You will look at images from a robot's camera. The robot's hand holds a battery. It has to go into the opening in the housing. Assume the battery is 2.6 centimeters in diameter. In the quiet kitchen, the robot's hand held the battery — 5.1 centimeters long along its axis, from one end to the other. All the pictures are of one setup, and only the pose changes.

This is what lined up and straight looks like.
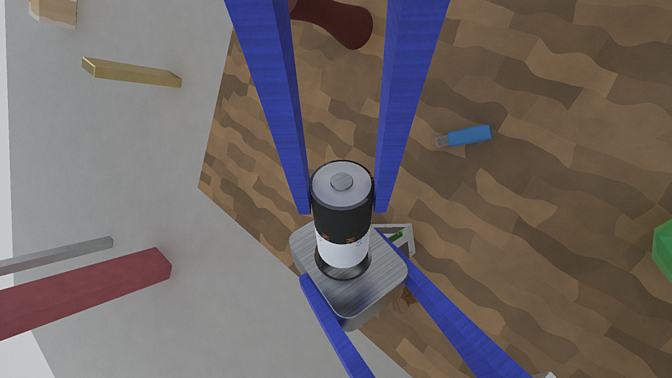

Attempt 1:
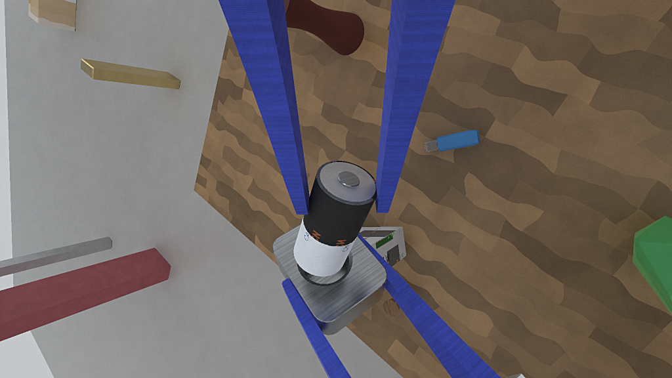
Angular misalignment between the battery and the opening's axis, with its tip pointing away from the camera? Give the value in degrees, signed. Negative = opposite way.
-7

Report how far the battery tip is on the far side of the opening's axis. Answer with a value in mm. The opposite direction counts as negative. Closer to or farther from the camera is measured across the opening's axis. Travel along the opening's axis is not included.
-5.9

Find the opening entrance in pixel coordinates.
(324, 259)

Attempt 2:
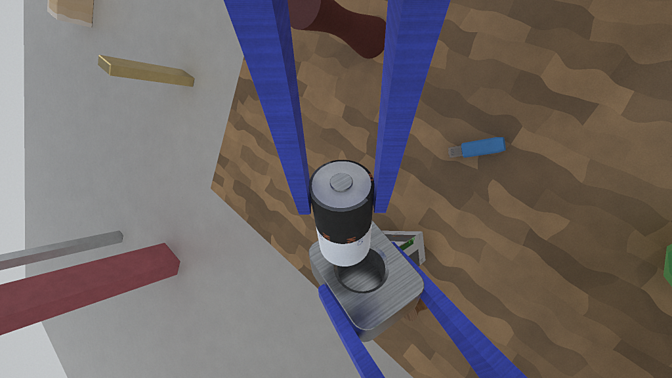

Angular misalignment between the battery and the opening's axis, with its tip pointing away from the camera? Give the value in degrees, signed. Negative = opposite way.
2

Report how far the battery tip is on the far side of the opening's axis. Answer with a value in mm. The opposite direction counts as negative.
2.9

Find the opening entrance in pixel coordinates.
(361, 266)

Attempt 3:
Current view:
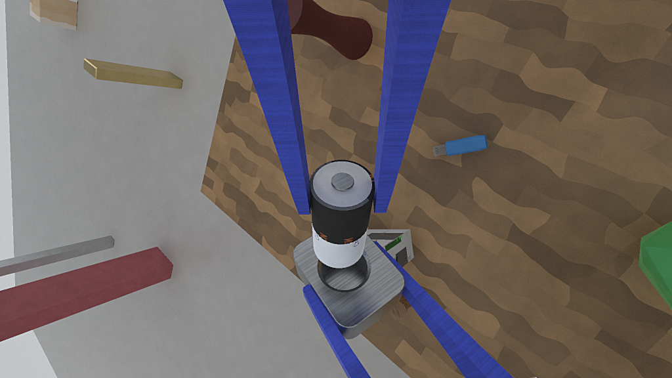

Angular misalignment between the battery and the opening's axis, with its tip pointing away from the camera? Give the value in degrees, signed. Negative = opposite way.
0

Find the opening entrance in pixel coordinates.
(344, 265)

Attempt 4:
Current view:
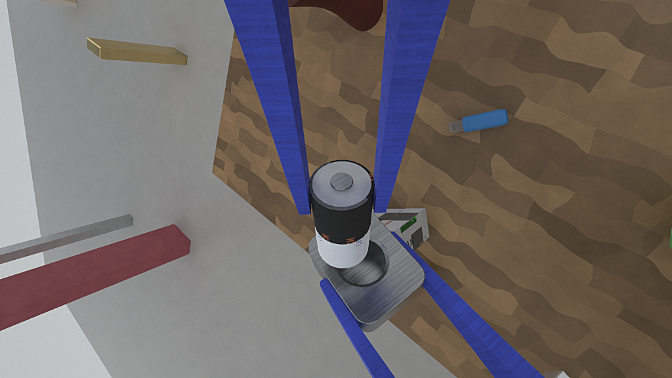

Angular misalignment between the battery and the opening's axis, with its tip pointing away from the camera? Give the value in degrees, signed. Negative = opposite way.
-5

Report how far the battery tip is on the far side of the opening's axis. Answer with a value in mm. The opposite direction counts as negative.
1.5

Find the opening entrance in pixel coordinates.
(361, 259)

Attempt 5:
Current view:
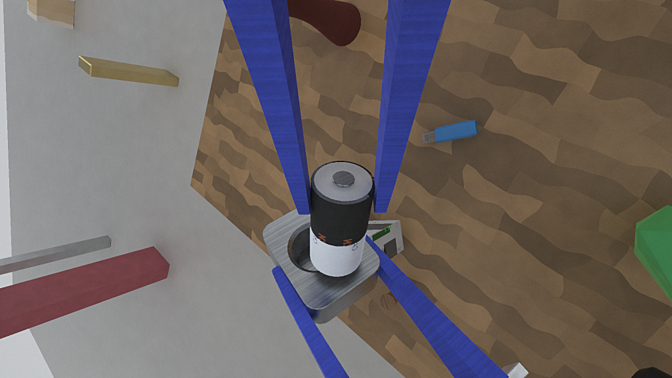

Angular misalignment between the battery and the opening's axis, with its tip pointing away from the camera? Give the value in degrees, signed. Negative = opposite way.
-7

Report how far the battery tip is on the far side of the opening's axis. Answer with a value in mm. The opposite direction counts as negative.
-9.7

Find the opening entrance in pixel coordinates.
(316, 245)
